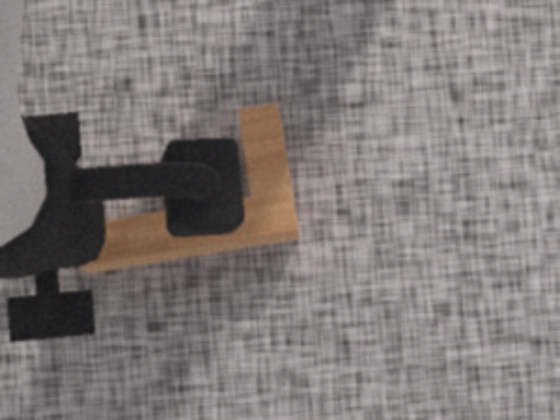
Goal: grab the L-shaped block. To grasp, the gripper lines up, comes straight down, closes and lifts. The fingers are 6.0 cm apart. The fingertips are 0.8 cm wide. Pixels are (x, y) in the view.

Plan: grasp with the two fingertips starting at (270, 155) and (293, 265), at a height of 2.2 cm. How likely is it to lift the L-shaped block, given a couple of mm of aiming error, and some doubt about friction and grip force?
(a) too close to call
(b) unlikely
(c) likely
b
